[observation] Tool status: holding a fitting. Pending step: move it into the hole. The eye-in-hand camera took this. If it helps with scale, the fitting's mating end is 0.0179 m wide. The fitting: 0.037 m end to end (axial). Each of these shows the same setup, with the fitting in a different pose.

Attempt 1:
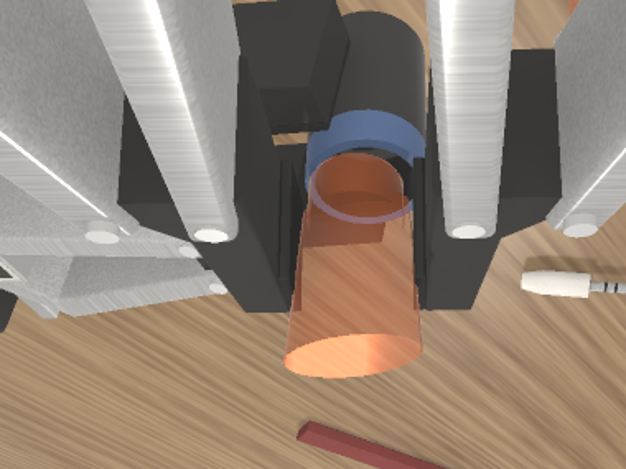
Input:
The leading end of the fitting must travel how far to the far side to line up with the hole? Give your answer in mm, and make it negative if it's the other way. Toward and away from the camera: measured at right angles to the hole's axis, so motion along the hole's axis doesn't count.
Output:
0.4

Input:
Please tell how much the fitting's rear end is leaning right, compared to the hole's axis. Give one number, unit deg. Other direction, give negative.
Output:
0.0

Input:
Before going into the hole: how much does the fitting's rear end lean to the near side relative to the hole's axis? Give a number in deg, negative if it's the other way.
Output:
0.0
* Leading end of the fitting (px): (356, 185)
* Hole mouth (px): (366, 184)
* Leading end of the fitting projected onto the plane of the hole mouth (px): (356, 182)

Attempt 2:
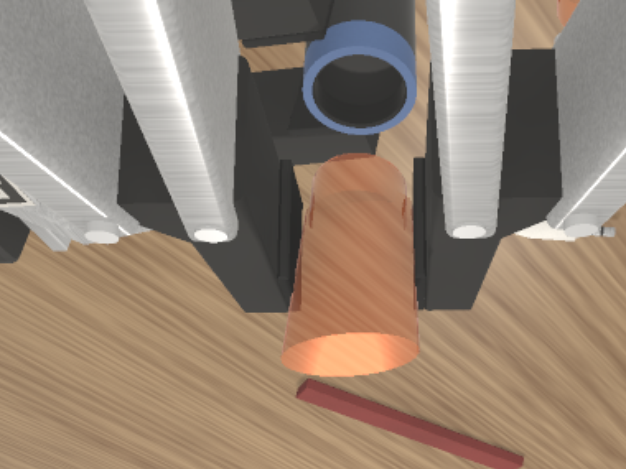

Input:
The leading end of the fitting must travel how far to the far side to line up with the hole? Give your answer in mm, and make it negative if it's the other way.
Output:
1.8

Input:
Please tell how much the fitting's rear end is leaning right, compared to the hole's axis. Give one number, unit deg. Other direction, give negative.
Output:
-1.9

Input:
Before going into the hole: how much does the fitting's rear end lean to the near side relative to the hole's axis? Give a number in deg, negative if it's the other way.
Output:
0.8
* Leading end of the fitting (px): (359, 185)
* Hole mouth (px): (359, 93)
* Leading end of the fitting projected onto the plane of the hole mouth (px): (361, 86)

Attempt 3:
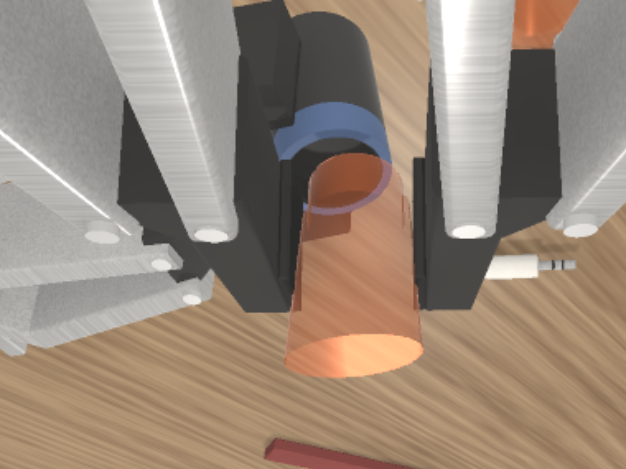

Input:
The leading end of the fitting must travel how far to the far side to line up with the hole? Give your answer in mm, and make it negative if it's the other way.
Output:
4.2

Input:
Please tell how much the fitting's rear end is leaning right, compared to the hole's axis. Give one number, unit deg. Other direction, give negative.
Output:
-8.3

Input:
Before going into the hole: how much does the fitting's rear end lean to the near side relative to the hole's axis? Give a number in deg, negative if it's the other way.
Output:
-0.9
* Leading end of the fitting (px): (356, 185)
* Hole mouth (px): (334, 174)
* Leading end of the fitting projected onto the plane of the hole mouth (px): (351, 155)

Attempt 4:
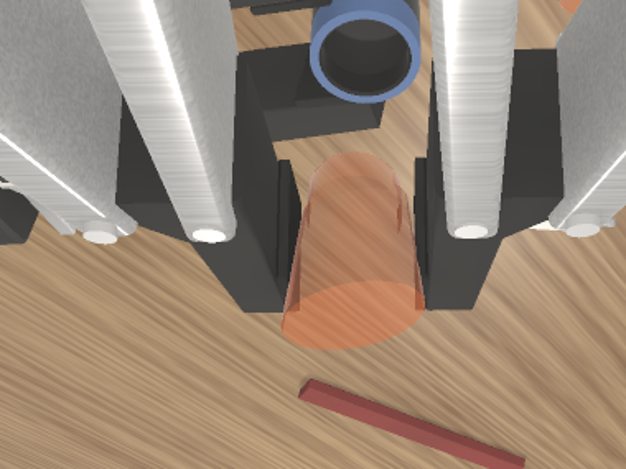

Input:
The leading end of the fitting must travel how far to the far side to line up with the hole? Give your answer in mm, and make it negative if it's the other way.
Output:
-2.9

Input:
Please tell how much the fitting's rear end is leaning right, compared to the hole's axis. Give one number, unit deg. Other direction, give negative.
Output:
0.2

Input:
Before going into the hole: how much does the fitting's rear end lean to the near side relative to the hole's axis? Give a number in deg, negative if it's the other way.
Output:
15.6
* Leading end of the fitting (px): (354, 191)
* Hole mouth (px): (365, 59)
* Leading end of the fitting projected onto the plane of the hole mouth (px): (357, 70)

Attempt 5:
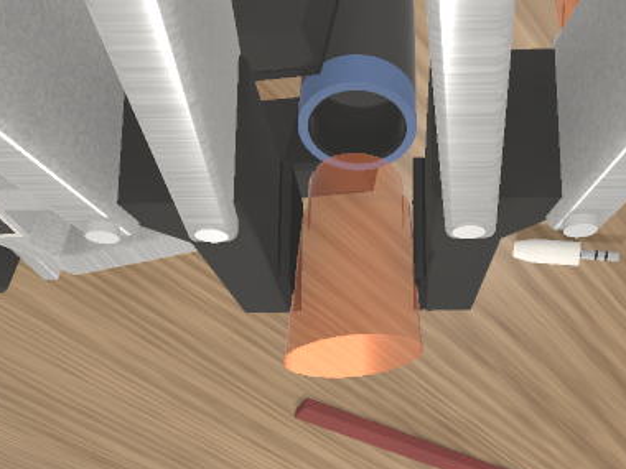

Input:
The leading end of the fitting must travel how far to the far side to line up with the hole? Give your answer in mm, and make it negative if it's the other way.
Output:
0.0

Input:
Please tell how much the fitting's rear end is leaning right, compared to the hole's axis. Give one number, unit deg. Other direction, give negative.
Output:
0.0

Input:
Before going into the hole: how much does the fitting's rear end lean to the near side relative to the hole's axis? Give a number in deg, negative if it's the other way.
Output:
0.0
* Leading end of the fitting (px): (356, 185)
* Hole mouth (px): (357, 128)
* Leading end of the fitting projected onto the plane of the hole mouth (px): (357, 128)

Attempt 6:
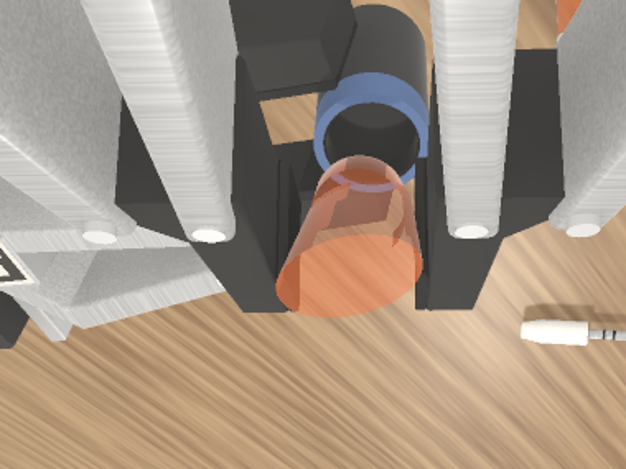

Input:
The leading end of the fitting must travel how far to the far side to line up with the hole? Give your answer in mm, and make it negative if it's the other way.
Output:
-4.9

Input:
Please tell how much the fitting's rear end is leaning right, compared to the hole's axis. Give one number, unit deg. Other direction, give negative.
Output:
-2.2

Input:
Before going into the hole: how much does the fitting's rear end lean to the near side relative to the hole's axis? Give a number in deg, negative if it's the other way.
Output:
19.9
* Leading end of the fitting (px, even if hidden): (361, 199)
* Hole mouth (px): (371, 145)
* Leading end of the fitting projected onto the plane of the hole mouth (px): (362, 165)
